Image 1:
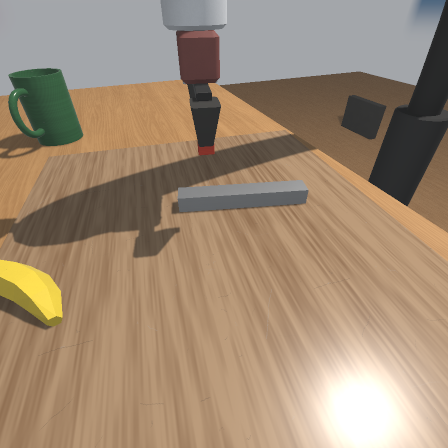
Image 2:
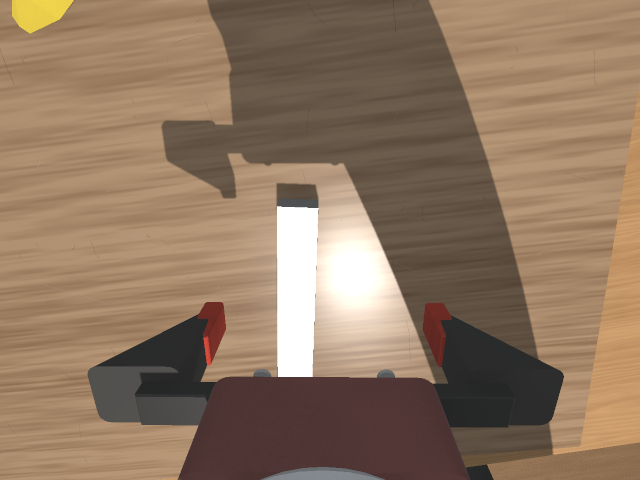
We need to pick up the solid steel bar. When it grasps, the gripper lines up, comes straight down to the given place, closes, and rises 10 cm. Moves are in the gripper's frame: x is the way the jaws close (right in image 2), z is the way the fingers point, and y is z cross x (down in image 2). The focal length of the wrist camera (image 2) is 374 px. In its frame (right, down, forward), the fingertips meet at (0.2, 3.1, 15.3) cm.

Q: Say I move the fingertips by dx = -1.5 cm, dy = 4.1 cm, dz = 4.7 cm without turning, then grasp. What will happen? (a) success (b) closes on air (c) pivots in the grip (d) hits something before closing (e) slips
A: b

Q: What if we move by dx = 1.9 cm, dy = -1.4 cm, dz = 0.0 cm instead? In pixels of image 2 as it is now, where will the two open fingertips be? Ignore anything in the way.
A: (269, 286) and (474, 286)

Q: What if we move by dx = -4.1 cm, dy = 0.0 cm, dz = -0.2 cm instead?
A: (123, 318) and (323, 319)

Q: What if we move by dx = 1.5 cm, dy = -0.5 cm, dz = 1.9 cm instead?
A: (268, 283) and (448, 283)
